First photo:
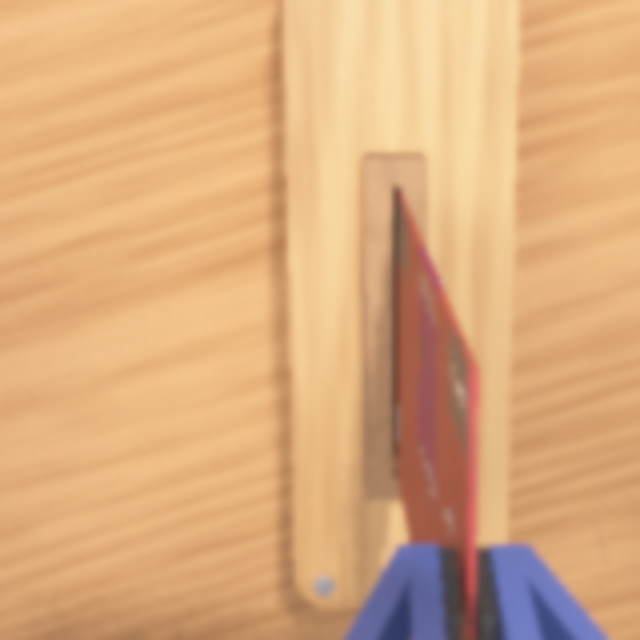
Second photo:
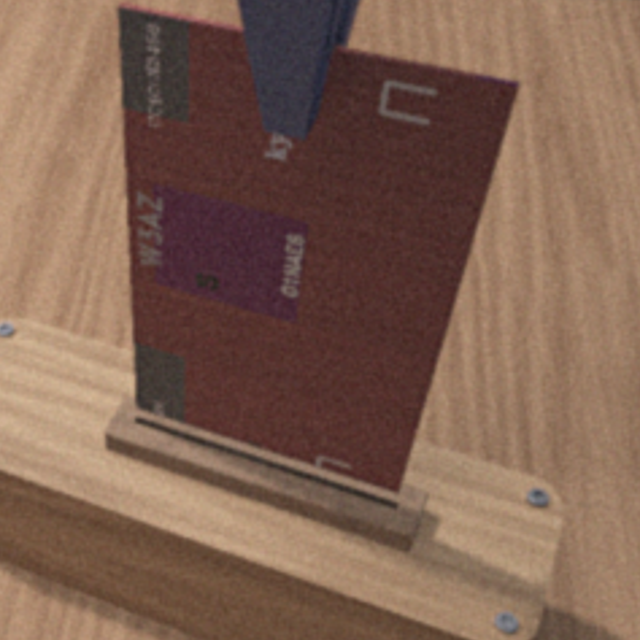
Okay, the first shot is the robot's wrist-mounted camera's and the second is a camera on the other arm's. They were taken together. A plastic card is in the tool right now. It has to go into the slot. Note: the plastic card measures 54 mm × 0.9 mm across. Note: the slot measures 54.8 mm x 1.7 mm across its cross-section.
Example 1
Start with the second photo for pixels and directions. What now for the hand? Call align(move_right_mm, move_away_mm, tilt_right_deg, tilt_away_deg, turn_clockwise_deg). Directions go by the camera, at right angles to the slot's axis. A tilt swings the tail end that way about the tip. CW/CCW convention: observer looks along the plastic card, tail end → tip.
align(0.0, -0.2, 0, 0, 0)
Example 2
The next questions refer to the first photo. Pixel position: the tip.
[399, 342]
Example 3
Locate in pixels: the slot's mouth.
[396, 335]
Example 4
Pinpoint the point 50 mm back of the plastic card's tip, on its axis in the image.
[432, 464]
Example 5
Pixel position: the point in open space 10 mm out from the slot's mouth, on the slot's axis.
[401, 354]
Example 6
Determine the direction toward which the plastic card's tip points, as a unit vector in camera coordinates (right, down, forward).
[-0.09, -0.22, 0.97]
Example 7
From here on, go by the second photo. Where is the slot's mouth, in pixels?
[261, 460]
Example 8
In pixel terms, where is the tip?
[262, 448]
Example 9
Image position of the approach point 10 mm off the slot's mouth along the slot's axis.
[264, 429]
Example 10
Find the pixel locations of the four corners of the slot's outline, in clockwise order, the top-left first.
[139, 417], [395, 501], [393, 508], [136, 423]
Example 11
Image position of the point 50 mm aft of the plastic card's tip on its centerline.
[284, 252]
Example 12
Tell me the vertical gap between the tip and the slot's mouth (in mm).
3.7 mm
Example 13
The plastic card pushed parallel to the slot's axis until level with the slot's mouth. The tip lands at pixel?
[261, 459]
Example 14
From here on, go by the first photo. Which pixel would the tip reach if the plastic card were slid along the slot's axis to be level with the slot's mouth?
[398, 335]
